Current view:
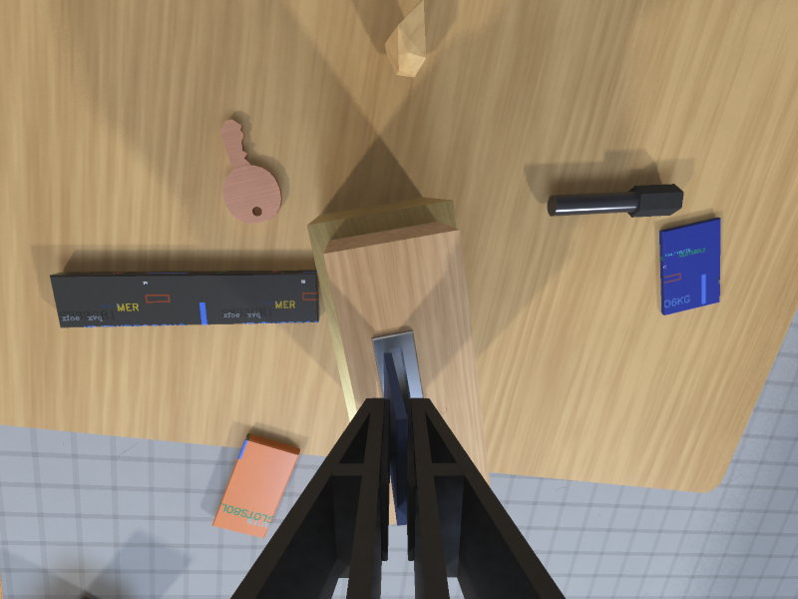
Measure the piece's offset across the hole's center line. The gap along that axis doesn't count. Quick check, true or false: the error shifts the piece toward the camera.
True
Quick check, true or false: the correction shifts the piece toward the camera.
False
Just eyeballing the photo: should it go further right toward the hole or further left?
It should go further right.
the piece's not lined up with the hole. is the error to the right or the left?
to the left
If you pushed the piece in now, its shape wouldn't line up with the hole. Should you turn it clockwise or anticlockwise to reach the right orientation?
Turn it anticlockwise.
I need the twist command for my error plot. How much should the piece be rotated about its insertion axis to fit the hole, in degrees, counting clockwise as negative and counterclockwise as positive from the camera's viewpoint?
9°
